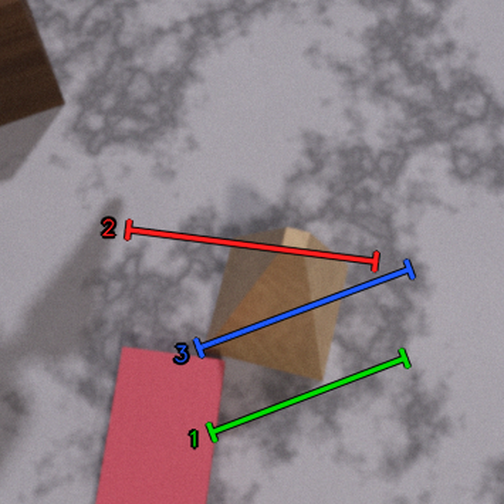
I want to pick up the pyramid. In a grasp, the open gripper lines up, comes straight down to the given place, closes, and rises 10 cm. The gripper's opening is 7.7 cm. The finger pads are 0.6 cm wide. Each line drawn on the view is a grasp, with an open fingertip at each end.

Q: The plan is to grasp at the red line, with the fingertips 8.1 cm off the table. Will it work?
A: Yes
